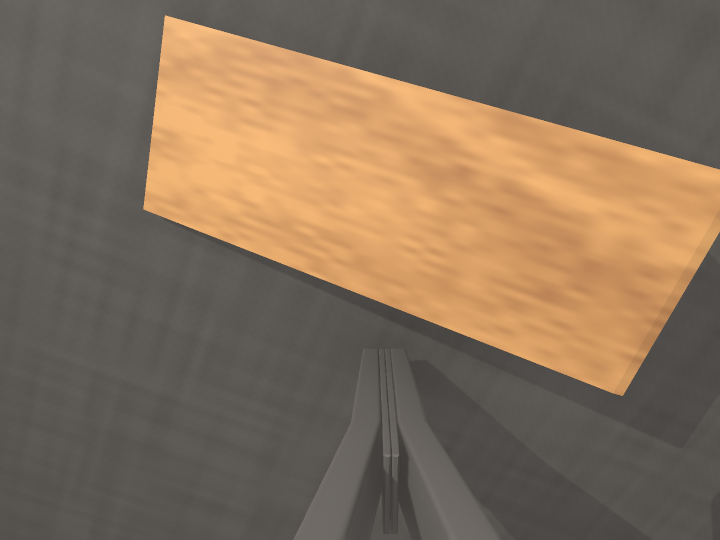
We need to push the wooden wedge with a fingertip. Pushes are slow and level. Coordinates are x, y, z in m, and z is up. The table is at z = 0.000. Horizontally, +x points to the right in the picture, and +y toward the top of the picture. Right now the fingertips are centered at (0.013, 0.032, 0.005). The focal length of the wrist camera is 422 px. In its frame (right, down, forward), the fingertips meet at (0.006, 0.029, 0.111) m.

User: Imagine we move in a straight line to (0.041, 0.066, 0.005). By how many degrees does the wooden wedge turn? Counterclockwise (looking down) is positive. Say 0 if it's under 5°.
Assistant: 22

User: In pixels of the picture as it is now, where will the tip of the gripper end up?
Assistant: (502, 257)
